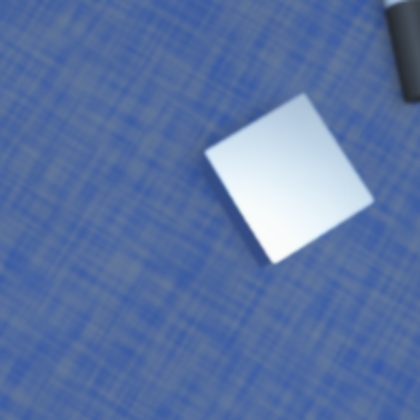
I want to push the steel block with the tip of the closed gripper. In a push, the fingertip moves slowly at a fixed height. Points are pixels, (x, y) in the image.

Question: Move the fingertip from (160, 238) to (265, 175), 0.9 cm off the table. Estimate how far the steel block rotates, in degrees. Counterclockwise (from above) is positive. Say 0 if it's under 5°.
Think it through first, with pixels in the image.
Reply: In the image, it goes mostly right.
The center of mass is at (280, 186). Projected to the push's height, it's at (275, 192).
The push's line passes above the center of mass.
Pushing right, above the center of mass, turns it clockwise.
Answer: -48
